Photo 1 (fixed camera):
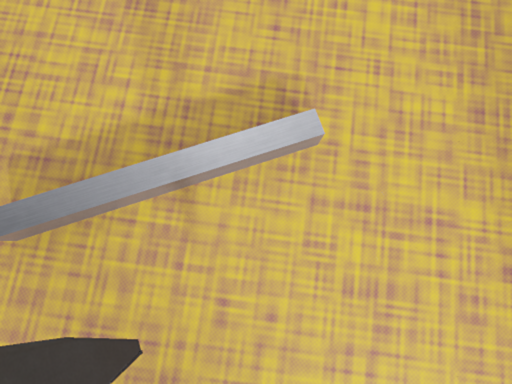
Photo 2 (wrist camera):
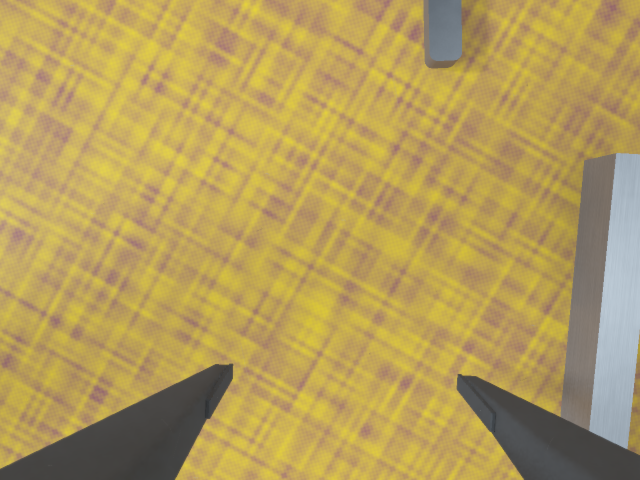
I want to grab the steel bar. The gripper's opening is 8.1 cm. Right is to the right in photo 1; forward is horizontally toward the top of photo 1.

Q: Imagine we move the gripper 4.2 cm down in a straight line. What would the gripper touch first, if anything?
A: Nothing
